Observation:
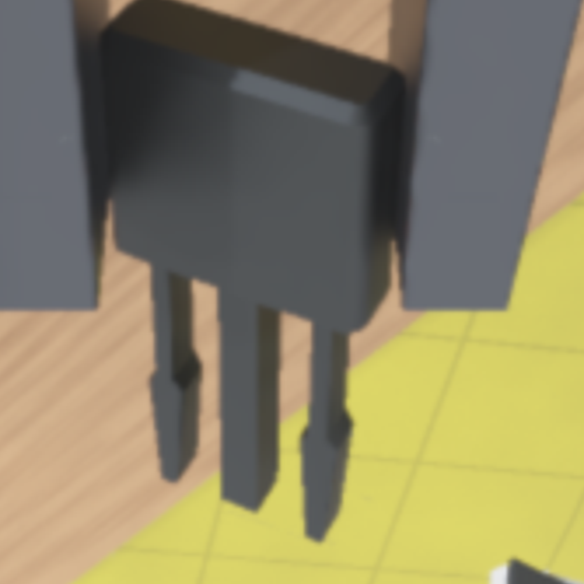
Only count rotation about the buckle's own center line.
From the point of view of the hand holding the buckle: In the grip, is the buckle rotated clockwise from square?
yes
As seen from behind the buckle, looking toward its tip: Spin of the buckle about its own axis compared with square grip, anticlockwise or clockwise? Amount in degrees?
clockwise, 27 deg
